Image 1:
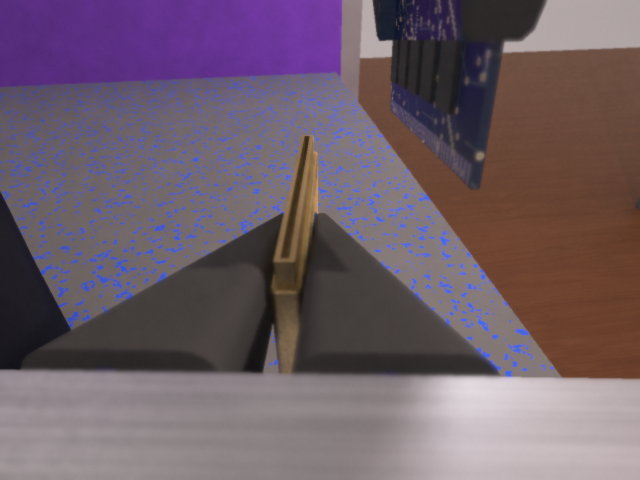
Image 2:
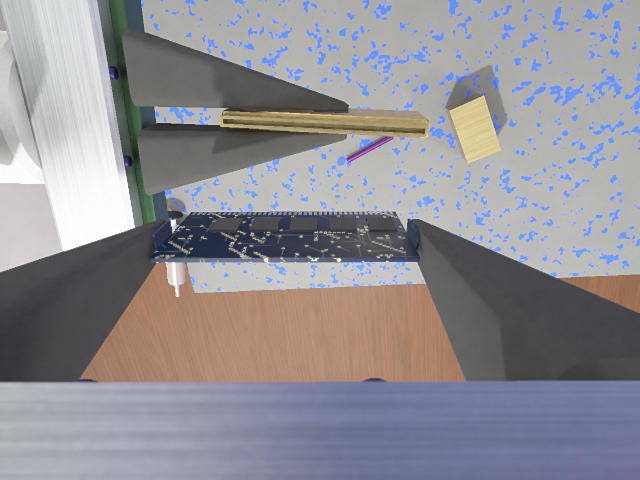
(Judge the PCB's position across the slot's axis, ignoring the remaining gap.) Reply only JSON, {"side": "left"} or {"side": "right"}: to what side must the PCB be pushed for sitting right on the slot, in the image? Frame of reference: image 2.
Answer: {"side": "right"}
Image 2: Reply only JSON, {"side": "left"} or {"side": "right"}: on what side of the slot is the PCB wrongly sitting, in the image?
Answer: {"side": "left"}
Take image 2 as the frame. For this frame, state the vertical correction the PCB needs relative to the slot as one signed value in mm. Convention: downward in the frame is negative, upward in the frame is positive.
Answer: +32.1 mm
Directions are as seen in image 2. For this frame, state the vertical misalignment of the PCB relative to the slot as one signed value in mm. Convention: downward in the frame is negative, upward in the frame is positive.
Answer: -32.1 mm
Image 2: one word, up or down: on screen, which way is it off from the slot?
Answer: down
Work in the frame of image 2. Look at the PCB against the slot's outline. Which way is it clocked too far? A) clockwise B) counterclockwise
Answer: B
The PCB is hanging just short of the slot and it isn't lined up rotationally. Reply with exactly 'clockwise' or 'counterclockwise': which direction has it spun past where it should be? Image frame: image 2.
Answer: counterclockwise
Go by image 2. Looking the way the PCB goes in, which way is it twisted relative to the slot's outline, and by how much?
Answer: Counterclockwise, 2°
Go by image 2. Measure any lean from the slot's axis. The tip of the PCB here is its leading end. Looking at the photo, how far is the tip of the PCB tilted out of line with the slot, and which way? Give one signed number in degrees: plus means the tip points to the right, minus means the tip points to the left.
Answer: -6°
